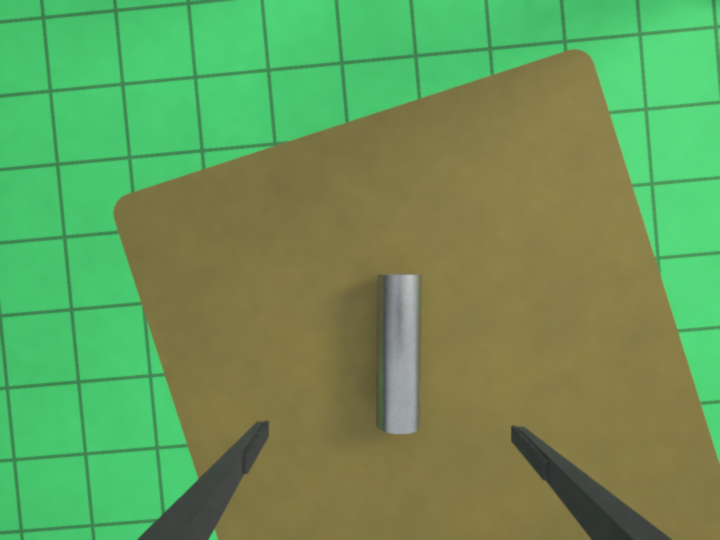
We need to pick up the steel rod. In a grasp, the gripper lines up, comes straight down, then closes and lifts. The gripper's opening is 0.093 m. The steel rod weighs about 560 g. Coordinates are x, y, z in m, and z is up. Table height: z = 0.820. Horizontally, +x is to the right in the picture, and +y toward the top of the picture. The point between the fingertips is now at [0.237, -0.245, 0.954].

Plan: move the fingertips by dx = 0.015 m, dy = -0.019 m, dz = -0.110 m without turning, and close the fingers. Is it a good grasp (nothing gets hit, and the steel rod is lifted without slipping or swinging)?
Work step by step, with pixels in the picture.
Open fingertips: [332, 390] and [474, 393]
Their height above the table: 0.024 m
Way in: clear.
The fingers overlap it by 0.006 m from their tips.
They meet a corner or a slope.
That's too steep for friction to hold.
Answer: No.
